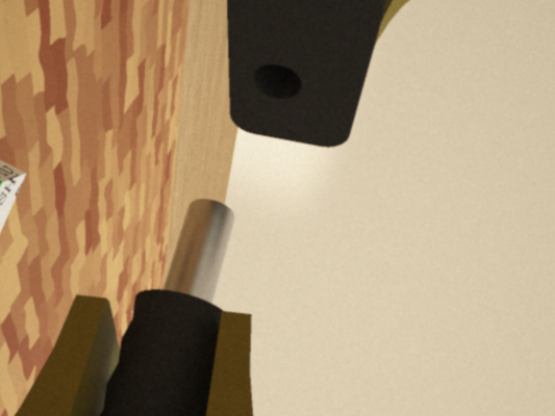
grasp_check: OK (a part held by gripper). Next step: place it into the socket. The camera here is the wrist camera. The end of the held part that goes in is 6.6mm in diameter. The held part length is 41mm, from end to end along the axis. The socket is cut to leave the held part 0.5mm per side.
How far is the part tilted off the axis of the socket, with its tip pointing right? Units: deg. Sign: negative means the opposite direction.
1
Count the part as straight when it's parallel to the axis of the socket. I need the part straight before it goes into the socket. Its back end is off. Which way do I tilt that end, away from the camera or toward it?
Away from the camera.
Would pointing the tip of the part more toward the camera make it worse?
No
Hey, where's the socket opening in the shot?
(277,82)
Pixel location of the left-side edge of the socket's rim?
(253,75)
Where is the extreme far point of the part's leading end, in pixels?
(210,222)
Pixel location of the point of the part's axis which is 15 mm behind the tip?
(183,311)
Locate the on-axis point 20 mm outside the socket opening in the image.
(250,195)
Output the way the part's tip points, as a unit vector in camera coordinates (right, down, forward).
[0.22, -0.90, 0.39]
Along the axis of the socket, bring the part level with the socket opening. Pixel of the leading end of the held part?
(248,73)
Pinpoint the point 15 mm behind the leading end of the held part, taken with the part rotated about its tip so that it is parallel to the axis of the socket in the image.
(185,313)
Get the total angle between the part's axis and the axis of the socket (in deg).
2
